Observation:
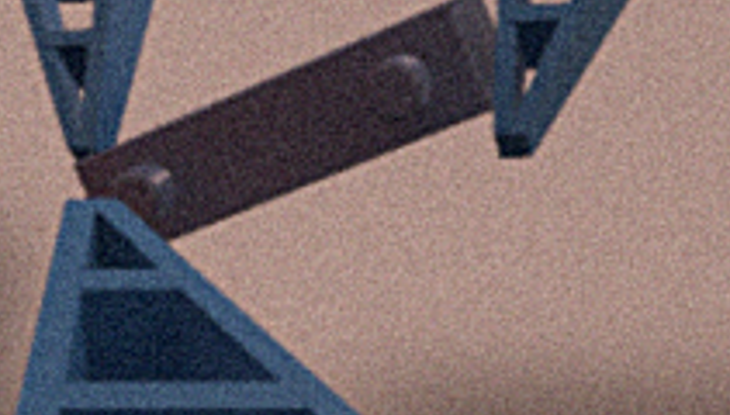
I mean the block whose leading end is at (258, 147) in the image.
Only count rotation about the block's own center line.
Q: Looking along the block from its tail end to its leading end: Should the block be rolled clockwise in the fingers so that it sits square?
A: No
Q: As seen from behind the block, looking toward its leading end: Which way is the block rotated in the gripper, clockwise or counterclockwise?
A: Clockwise
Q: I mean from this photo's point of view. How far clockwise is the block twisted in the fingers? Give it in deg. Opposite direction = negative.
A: -20.3
